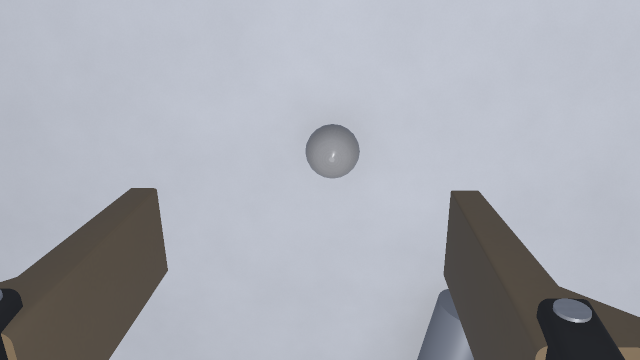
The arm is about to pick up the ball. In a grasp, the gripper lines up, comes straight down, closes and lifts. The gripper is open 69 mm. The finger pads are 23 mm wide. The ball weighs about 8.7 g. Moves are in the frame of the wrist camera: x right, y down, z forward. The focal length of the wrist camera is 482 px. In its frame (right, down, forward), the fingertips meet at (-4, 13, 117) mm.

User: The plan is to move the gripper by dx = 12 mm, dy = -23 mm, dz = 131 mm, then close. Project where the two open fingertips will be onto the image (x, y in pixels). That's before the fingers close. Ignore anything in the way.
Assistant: (268, 160) and (403, 160)

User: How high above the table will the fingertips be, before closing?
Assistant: 38 mm

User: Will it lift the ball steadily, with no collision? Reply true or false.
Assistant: false
